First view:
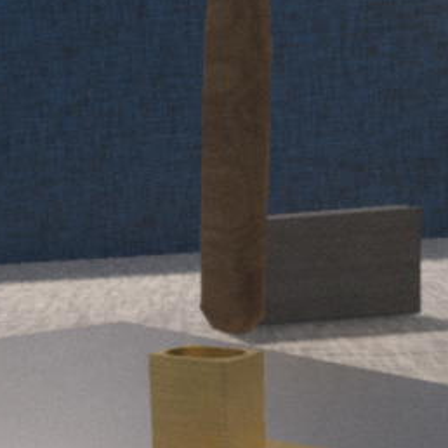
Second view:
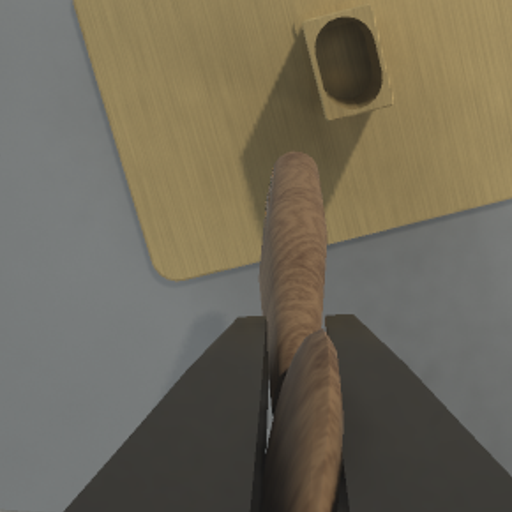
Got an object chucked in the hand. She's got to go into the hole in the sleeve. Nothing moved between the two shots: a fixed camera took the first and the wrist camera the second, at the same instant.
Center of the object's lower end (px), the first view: (231, 329)
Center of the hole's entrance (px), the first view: (204, 352)
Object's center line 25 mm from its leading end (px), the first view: (233, 210)
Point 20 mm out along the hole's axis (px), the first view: (202, 268)
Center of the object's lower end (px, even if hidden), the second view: (292, 185)
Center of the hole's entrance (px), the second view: (348, 63)
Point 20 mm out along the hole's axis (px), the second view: (353, 67)
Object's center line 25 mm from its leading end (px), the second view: (292, 212)
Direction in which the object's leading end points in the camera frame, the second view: [-0.01, -0.32, 0.95]
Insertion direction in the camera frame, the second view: [0.00, -0.26, 0.96]
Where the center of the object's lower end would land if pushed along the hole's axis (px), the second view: (292, 179)
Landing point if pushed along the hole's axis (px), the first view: (232, 374)

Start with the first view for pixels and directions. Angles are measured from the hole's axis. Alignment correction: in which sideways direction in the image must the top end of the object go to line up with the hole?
Left

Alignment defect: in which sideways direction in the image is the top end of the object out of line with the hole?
Right

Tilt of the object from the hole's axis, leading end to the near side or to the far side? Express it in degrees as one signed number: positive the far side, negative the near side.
2

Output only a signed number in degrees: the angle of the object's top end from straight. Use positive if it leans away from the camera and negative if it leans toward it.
-2

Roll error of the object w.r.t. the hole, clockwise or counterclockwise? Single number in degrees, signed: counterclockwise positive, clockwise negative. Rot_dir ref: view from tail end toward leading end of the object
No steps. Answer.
-26

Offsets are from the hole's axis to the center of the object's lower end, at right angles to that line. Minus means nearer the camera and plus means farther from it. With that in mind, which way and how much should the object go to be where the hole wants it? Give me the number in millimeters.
+28 mm

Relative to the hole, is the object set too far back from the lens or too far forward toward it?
Too far forward toward the lens, 28 mm.

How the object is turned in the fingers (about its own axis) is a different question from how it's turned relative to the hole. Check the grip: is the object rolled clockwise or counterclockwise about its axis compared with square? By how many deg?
Clockwise, 13 degrees

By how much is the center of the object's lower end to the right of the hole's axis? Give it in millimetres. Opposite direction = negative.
6

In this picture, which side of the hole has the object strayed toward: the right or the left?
It has strayed toward the right.
